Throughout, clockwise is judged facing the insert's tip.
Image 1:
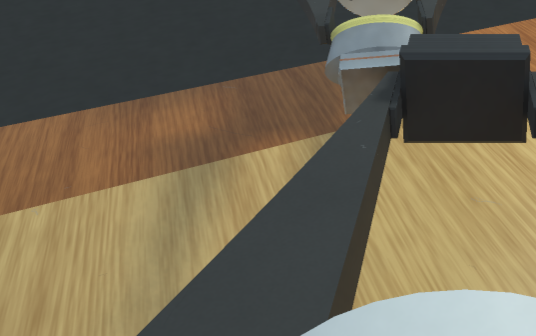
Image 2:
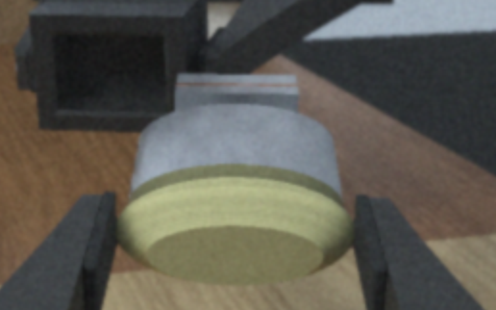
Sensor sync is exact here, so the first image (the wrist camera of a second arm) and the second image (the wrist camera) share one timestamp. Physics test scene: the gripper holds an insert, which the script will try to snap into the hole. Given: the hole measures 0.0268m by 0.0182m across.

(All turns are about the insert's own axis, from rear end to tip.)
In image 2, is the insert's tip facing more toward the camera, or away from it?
Away

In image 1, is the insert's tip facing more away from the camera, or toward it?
Toward

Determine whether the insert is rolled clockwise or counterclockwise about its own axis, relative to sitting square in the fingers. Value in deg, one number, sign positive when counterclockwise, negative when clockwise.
0
